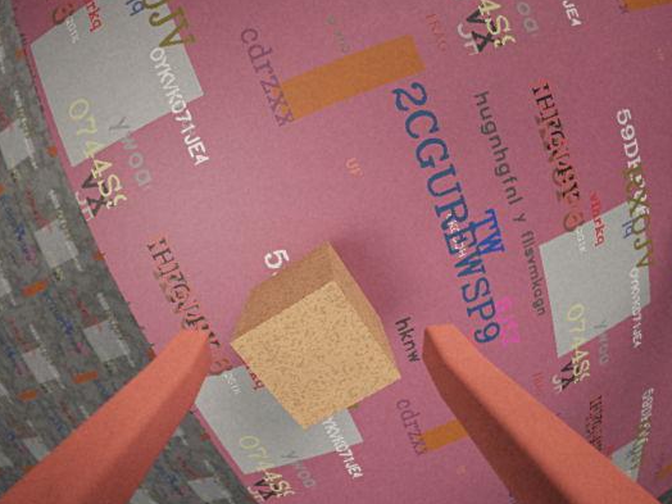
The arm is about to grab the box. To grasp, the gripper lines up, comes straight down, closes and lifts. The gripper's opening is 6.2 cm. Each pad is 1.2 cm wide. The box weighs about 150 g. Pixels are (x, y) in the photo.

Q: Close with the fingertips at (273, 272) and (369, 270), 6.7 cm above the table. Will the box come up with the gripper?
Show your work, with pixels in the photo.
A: Way in: clear.
The fingers overlap it by 2.8 cm from their tips.
They meet a corner or a slope.
That's too steep for friction to hold.
Answer: No
